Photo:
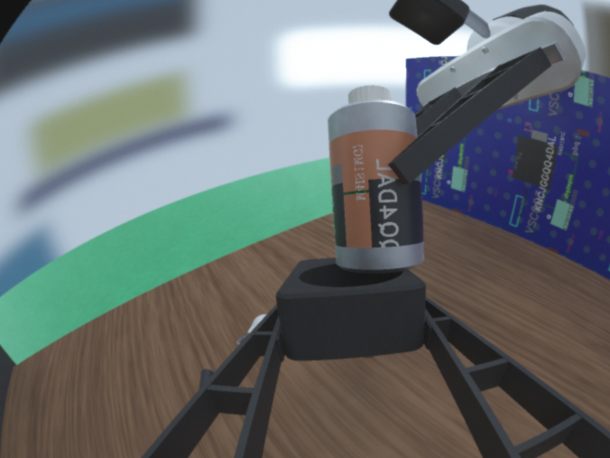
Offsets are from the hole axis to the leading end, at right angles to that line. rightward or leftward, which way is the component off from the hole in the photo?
rightward

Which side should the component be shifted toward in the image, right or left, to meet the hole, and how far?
Left, 13.4 mm

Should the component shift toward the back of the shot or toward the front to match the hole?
Toward the front

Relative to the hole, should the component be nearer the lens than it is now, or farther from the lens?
Nearer
